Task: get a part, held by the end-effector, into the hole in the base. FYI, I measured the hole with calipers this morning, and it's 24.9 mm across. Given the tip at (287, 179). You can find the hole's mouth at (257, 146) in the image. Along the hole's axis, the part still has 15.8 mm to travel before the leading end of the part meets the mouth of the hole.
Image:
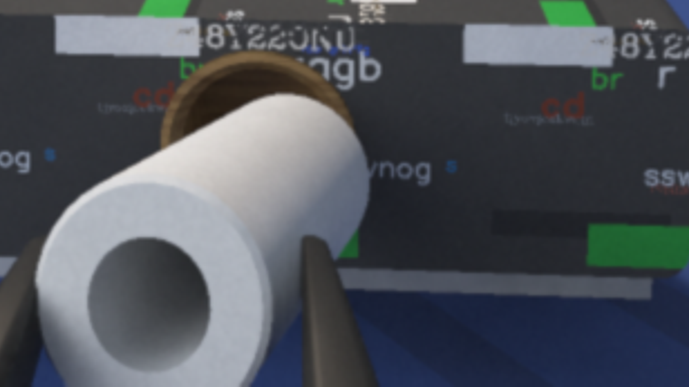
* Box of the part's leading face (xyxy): [208, 95, 368, 265]
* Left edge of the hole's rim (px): (182, 133)
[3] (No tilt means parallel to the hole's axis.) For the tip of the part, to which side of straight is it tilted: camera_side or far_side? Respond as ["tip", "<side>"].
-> ["tip", "far_side"]
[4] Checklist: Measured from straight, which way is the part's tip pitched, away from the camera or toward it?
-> The tip is pitched 15° away from the camera.
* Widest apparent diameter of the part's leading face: 172 px
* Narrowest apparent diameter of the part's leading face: 159 px
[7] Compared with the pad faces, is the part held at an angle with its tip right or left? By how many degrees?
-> Right, 12°
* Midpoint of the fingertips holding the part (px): (180, 258)
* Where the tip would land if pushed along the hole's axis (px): (293, 132)
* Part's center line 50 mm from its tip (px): (186, 270)
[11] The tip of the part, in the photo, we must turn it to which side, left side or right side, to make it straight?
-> left
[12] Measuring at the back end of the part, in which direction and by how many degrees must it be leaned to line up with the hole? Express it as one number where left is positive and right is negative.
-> -11°
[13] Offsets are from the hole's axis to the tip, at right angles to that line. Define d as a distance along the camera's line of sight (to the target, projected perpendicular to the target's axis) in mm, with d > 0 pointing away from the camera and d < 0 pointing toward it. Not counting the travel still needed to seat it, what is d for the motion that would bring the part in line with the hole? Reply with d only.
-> 3.5
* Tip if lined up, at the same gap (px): (248, 195)
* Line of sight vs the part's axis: 17°
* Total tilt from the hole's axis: 18°
